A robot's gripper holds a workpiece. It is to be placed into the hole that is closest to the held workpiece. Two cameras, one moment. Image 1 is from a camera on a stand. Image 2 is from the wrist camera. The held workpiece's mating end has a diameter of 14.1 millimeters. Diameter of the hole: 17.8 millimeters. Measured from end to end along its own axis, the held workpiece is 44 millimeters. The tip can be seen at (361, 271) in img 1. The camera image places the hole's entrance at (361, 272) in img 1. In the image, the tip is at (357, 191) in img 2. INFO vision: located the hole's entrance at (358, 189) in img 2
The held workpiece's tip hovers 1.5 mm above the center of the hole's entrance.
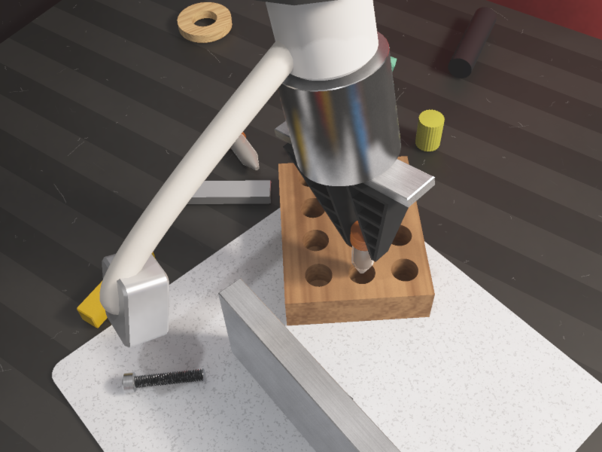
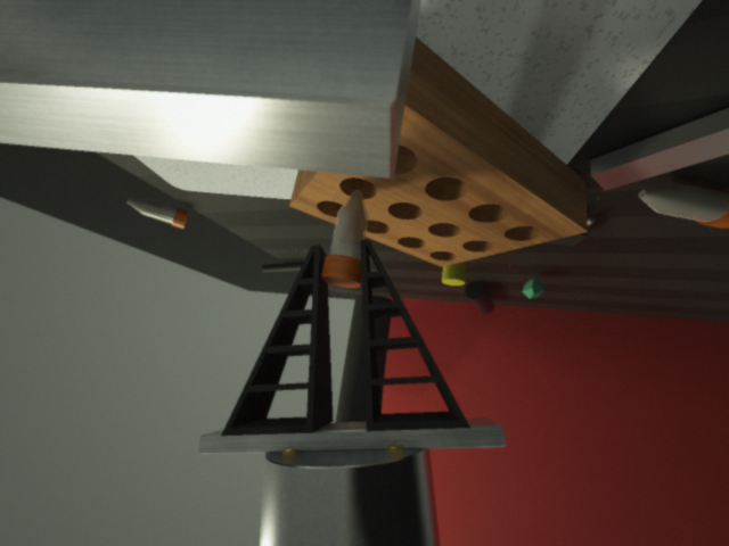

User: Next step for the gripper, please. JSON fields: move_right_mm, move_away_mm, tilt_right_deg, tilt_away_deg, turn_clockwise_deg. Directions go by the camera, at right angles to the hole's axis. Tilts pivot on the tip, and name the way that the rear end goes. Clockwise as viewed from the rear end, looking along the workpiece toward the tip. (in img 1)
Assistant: {"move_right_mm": 0.0, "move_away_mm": 0.0, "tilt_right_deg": 0, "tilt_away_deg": 0, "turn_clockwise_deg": 0}
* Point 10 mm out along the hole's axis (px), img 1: (362, 263)
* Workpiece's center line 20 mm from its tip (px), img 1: (363, 253)
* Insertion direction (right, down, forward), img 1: [0.03, 0.59, 0.80]
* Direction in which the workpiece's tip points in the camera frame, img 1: [0.03, 0.59, 0.80]
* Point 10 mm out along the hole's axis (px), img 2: (354, 208)
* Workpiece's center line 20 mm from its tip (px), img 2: (350, 230)
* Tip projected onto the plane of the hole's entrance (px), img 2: (358, 189)
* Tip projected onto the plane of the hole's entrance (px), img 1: (361, 272)
